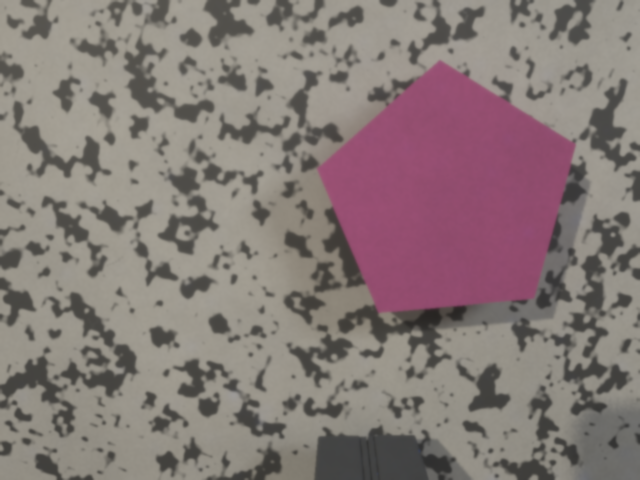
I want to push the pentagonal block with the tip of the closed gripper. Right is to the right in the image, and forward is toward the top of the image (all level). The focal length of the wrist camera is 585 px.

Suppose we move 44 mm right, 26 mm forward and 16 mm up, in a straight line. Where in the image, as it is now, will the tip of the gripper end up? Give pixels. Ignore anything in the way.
(608, 376)

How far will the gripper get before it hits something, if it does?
All the way

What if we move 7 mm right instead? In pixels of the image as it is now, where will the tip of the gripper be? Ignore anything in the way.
(397, 466)
